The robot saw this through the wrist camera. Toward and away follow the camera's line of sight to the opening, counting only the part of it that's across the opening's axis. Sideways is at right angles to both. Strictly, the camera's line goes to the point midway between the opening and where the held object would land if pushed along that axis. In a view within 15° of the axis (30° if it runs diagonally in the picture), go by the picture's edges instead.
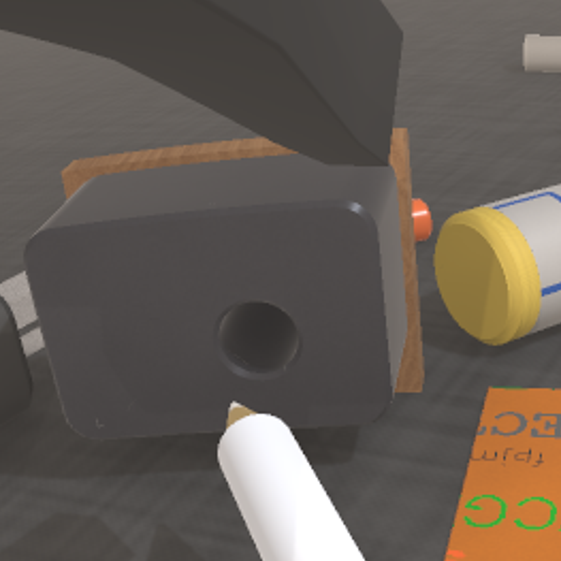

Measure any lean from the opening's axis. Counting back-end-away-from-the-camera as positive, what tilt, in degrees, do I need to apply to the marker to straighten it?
13.4 degrees

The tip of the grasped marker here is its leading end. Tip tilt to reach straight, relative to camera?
13.4° toward the camera.

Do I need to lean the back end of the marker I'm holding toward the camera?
No.

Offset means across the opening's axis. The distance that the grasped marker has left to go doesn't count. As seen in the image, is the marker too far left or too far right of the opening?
Too far right

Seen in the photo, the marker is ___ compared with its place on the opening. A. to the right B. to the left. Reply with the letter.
A

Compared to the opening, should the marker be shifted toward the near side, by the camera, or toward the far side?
Toward the near side, 1 mm.

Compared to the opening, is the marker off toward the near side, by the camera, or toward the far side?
Toward the far side, 1 mm.

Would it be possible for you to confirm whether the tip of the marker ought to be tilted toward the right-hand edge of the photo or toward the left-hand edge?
It ought to be tilted toward the right-hand edge.

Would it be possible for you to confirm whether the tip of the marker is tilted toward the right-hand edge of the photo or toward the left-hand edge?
It is tilted toward the left-hand edge.
